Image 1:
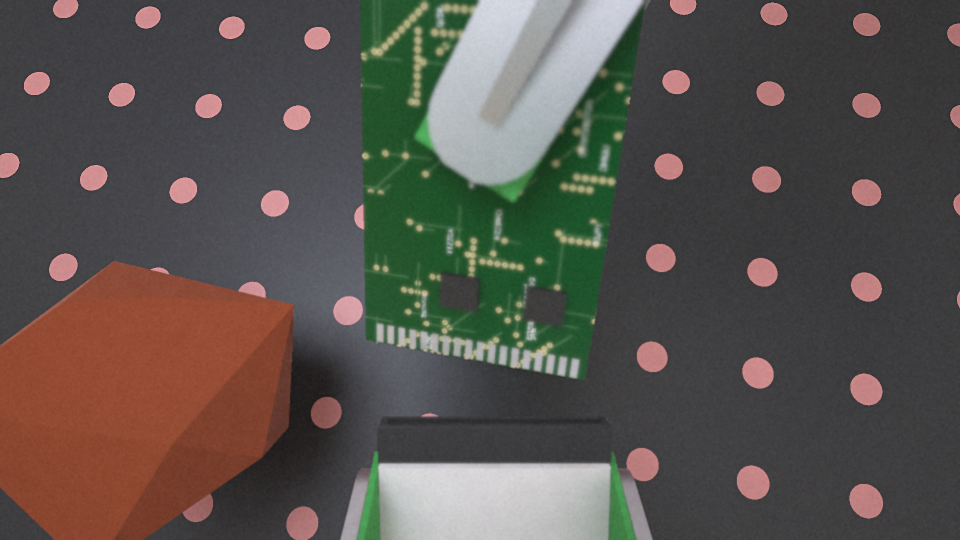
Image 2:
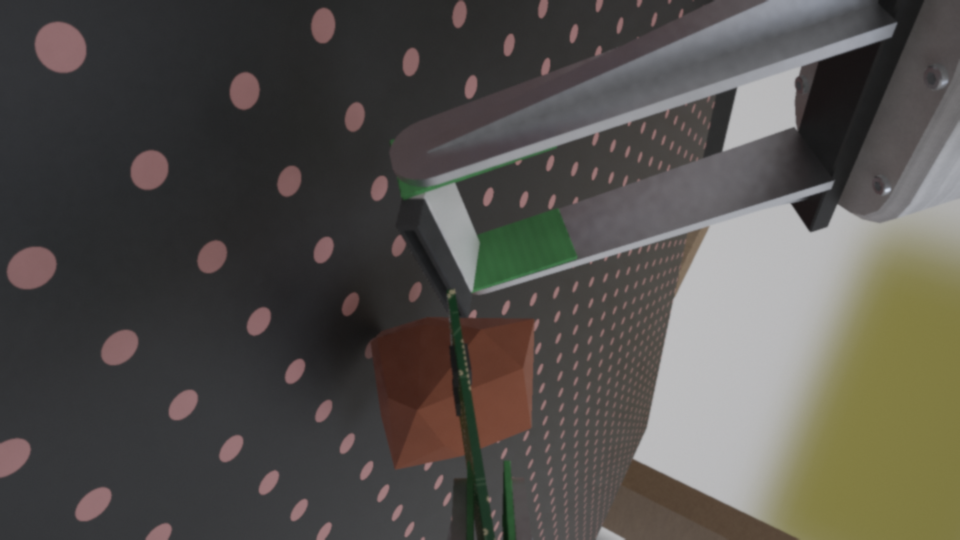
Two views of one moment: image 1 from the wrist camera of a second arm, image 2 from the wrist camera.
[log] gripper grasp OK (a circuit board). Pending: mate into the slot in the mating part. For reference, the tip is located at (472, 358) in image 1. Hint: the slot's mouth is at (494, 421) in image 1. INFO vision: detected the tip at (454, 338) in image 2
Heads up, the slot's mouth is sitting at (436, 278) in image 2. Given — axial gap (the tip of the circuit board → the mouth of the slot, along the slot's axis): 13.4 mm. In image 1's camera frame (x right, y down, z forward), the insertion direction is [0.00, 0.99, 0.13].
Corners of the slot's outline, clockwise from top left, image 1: (387, 418), (600, 418), (603, 423), (386, 423)
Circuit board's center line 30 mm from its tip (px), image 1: (483, 191)
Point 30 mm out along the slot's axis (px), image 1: (494, 258)
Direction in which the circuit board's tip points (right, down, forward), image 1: [-0.06, 0.91, 0.42]
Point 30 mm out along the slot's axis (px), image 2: (413, 404)
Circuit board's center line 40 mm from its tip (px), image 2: (482, 523)
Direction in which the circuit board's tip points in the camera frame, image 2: [-0.16, -0.79, 0.59]
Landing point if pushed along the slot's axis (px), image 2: (462, 286)
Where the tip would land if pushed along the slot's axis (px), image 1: (472, 432)
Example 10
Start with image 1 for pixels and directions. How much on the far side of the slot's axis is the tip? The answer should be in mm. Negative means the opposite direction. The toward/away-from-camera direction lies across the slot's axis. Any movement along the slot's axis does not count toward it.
-5.3
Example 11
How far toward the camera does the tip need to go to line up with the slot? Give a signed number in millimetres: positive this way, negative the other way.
-5.3
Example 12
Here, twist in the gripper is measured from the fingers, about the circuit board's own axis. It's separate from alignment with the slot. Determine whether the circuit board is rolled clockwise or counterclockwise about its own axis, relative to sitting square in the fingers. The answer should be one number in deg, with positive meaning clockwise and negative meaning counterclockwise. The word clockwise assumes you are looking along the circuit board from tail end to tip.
0
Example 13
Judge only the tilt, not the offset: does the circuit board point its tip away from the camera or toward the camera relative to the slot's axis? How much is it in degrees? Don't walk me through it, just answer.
Away, 17°
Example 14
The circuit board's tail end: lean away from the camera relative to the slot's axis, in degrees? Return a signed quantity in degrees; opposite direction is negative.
-17
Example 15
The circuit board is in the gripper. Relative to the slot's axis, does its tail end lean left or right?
Right
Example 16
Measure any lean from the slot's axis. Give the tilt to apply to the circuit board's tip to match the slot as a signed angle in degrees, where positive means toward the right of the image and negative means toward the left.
+4°
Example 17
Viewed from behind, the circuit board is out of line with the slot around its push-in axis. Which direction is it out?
Clockwise
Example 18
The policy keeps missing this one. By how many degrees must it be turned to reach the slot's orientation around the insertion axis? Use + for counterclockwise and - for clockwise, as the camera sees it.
13°
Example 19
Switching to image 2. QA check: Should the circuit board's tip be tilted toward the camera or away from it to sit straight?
The tip should be tilted 9° toward the camera.
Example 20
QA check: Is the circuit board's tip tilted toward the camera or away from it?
The tip is tilted 9° away from the camera.
